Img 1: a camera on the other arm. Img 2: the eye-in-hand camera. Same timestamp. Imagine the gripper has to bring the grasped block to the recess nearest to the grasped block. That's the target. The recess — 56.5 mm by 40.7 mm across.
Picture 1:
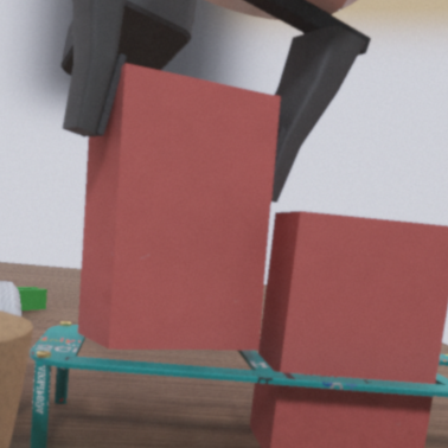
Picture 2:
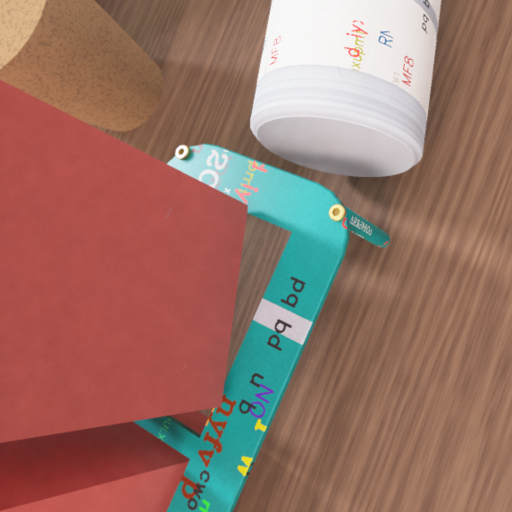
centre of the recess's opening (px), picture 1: [164, 349]
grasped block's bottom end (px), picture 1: [165, 341]
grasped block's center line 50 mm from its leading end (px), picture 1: [176, 191]
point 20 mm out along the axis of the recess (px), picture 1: [169, 291]
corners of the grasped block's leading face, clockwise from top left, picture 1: [77, 333], [209, 335], [258, 350], [108, 349]
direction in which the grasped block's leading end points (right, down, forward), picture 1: [-0.07, 0.99, 0.11]
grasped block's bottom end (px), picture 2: [174, 299]
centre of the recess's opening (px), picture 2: [188, 303]
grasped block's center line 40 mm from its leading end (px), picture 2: [28, 277]
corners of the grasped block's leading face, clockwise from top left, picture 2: [134, 205], [248, 205], [221, 406], [100, 394]
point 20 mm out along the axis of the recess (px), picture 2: [126, 294]
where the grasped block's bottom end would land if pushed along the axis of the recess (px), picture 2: [183, 300]
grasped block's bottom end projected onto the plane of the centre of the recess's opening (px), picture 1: [164, 350]
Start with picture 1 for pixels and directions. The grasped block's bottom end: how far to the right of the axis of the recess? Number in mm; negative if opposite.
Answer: 0.2
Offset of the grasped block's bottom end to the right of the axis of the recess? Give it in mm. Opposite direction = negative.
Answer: 0.2
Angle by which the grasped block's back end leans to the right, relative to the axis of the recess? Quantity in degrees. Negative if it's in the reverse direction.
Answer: -1
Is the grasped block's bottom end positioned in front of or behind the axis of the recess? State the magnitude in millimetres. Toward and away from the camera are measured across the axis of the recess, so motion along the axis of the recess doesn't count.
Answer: in front, 1.8 mm
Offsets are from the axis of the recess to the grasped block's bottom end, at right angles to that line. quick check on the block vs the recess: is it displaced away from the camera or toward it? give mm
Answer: toward the camera, 1.8 mm
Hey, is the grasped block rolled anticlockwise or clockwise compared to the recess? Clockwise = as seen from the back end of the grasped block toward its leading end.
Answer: anticlockwise
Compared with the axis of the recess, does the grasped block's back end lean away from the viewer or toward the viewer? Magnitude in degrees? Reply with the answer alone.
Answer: away, 4°
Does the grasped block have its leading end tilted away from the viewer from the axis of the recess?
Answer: no
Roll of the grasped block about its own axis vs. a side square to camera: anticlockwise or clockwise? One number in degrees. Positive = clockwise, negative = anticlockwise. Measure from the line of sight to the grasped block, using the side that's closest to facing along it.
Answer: -23
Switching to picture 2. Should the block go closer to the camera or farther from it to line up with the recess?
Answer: Closer
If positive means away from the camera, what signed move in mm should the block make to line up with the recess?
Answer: -1.8 mm
